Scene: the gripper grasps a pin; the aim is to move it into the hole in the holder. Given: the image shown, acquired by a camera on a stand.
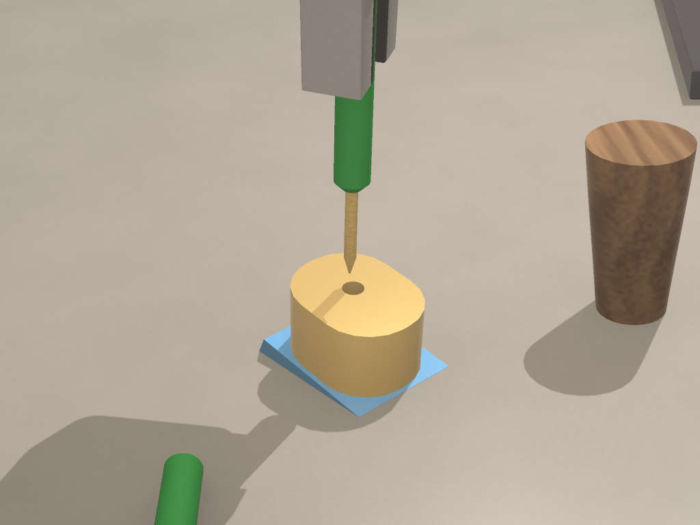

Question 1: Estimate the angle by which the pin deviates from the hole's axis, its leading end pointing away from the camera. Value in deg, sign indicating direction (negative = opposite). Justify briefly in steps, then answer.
If it were straight, the pin would be seen about 54° from end-on
It's seen about 57° from end-on
Its tail end leans 57 - 54 = 3° further from the camera, so its leading end points nearer to the camera
Final answer: -3
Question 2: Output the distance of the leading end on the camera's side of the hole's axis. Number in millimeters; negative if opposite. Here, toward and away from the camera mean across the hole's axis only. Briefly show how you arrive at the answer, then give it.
Leading end at (349, 273), hole at (353, 288)
Gap along the axis ≈ 2.5 mm
Pushed straight in, it lands at (349, 282)
Its miss has a component of 5.7 px further from the camera
Scale that way ≈ 2.75 px/mm
Offset = 5.7 / 2.75 = 2.1 mm
Final answer: -2.1
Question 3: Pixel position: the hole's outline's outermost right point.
(364, 288)
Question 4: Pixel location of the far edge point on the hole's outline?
(353, 281)
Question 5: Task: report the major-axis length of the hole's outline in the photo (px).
23
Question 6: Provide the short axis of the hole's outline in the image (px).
13
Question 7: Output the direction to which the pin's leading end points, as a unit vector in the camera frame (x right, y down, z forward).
[-0.02, 0.85, 0.53]
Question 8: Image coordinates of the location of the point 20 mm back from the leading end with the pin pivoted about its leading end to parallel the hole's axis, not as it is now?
(351, 195)
